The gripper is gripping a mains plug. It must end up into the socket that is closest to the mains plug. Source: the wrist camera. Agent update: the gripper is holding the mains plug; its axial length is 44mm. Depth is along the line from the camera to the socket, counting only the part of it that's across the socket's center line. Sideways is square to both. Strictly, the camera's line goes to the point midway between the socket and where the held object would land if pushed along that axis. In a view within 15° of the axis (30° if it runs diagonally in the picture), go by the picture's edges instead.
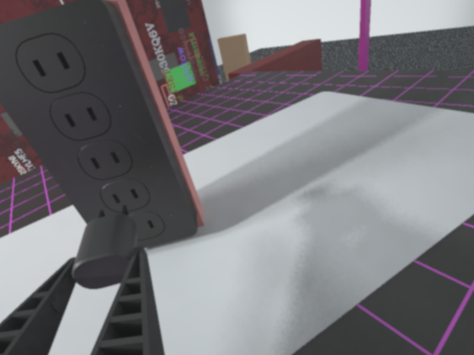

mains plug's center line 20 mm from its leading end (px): [110, 234]
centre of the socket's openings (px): [125, 196]
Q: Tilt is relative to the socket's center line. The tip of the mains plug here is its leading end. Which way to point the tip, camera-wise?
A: Toward the camera.
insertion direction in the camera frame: [-0.08, -0.51, 0.86]
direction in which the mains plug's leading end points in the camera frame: [-0.24, -0.46, 0.86]
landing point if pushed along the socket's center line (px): [122, 191]
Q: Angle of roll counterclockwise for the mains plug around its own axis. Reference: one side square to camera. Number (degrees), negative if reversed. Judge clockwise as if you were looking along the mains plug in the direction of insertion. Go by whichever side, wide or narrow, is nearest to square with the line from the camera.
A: 24
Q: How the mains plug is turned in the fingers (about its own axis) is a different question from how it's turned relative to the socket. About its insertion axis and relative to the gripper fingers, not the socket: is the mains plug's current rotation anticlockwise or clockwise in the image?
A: clockwise
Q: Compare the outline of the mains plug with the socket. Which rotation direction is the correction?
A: Counterclockwise
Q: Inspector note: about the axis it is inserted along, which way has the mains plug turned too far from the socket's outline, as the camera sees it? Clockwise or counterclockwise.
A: clockwise
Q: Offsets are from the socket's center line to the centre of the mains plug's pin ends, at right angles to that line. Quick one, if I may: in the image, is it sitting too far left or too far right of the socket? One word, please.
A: left
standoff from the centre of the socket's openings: 20.6 mm
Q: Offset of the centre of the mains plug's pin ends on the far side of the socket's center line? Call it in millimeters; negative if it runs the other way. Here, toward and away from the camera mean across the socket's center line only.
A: -3.4
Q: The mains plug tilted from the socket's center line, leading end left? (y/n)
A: yes
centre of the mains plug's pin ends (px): [114, 211]
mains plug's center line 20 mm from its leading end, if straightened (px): [104, 236]
